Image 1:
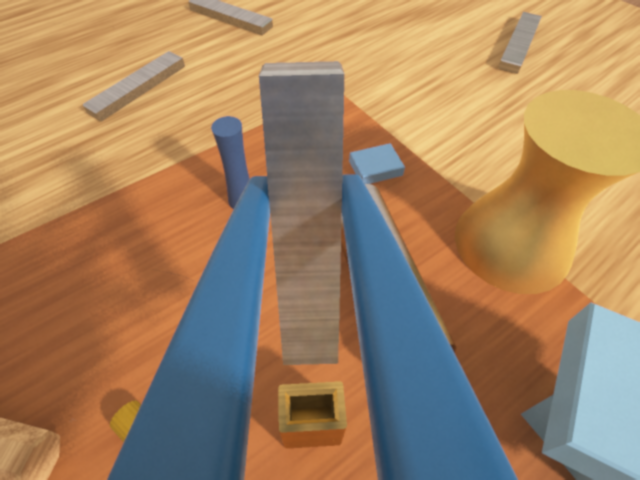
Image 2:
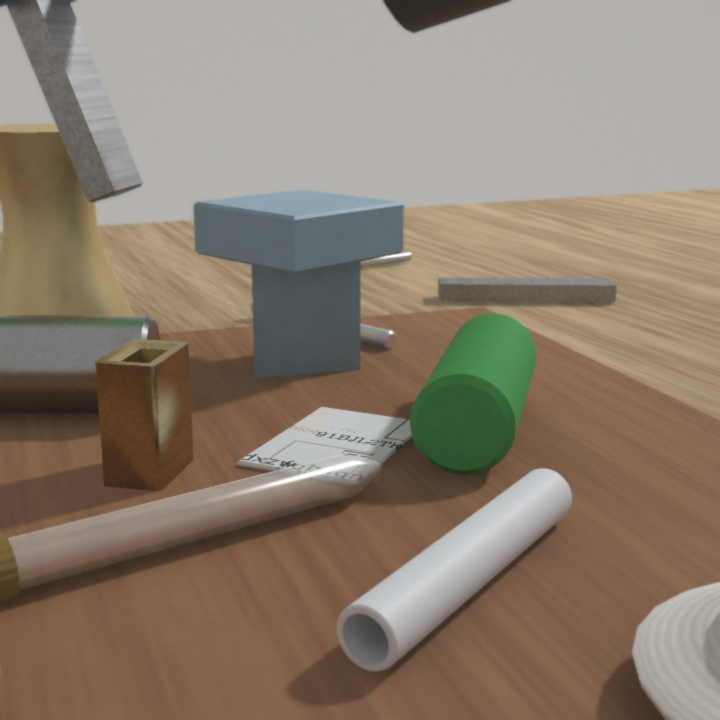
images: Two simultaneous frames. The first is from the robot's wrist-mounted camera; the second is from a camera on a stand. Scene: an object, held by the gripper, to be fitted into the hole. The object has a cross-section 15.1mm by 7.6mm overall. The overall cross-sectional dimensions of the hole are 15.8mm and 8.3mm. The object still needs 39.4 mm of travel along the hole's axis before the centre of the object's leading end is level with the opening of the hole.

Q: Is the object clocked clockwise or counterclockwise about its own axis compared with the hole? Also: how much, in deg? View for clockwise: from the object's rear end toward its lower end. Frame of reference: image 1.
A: Clockwise, 2°
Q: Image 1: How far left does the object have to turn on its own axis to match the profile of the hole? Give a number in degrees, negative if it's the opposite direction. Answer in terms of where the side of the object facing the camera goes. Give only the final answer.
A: -2
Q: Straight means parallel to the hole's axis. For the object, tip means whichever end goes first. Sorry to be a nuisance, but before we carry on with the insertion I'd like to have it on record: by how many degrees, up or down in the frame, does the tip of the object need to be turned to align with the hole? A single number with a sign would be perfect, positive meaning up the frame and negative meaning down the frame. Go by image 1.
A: +21°
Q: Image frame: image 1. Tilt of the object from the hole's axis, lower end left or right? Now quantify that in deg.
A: Right, 1°
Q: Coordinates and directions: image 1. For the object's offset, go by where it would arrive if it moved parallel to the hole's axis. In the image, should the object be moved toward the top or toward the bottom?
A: Bottom
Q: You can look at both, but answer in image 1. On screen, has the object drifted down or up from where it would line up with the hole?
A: Up
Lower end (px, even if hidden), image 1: [310, 355]
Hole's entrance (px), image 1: [311, 406]
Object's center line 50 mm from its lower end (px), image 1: [305, 201]
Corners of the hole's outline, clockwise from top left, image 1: [289, 395], [333, 392], [335, 417], [289, 420]
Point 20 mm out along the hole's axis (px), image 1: [311, 390]
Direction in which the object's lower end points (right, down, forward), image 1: [0.02, 0.84, 0.55]
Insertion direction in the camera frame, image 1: [0.00, 0.59, 0.81]
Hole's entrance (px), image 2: [143, 352]
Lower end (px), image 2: [117, 194]
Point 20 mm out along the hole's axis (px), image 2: [138, 273]
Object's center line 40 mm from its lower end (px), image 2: [50, 32]
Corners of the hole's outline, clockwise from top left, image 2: [114, 359], [140, 343], [170, 345], [145, 361]
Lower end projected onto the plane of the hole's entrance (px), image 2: [126, 351]
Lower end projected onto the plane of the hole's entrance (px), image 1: [310, 393]
